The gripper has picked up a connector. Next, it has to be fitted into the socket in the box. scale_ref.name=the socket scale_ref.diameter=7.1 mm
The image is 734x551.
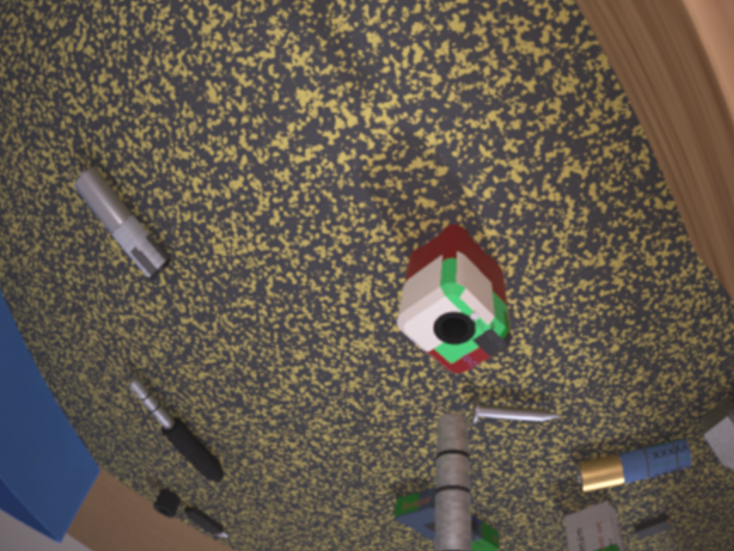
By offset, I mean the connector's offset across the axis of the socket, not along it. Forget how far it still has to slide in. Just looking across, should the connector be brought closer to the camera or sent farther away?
closer

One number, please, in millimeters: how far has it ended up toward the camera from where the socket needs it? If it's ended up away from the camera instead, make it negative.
-2.5 mm

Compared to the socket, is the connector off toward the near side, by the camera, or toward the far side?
Toward the far side, 2.5 mm.

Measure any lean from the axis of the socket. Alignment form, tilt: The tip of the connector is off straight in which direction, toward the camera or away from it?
The tip is off straight by 9° toward the camera.

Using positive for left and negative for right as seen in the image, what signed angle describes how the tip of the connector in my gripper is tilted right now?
2°
